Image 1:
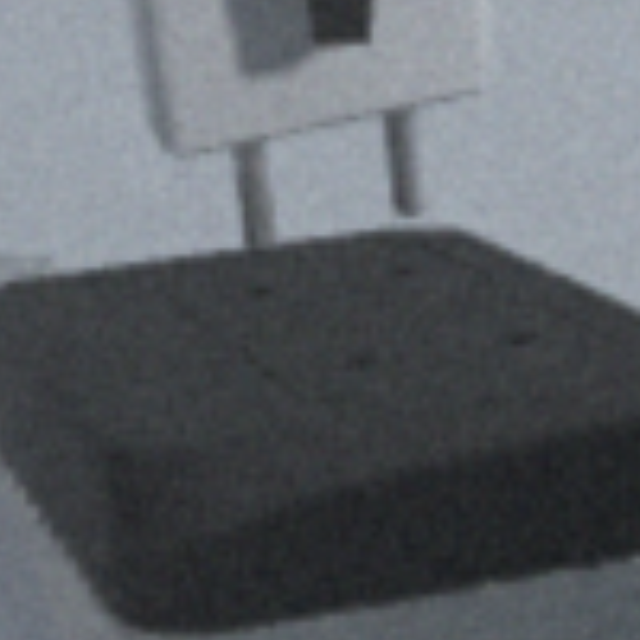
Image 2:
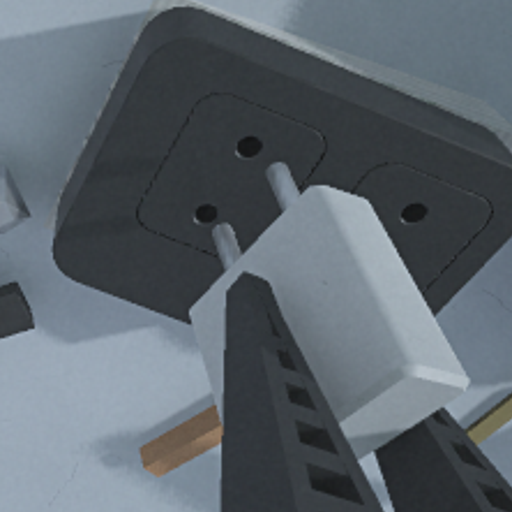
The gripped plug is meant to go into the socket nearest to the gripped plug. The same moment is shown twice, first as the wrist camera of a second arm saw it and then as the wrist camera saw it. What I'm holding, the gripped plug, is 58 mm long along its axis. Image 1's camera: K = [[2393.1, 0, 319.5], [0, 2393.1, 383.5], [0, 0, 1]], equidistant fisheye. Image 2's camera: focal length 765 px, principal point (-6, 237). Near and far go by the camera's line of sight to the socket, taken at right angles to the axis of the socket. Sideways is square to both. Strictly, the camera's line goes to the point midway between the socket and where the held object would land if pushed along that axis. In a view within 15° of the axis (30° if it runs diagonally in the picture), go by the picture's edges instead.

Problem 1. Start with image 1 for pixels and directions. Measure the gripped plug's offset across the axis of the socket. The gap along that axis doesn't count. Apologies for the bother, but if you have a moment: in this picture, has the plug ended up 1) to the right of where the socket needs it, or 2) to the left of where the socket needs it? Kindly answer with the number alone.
1
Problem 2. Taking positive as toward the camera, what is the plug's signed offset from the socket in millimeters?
+2.6 mm
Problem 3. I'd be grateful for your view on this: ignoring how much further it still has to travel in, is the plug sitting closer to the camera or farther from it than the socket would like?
closer
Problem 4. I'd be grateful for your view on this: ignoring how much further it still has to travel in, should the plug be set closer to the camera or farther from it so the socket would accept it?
farther
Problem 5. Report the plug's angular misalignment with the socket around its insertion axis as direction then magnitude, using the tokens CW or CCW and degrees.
CW 5
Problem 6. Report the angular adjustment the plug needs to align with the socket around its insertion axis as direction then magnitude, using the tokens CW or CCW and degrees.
CCW 5
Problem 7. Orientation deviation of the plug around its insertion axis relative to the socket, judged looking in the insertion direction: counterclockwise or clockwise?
clockwise
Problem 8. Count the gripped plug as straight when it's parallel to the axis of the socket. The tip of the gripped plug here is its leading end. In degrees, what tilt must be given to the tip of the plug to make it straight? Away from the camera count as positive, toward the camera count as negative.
-16°
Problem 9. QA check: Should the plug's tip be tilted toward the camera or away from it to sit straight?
The tip should be tilted 16° toward the camera.
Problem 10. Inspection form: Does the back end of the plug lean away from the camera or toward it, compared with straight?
The back end leans 16° toward the camera.
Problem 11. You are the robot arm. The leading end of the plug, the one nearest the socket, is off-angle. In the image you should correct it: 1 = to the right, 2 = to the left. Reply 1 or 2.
2
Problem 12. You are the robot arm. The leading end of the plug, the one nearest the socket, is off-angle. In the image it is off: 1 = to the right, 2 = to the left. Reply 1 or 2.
1
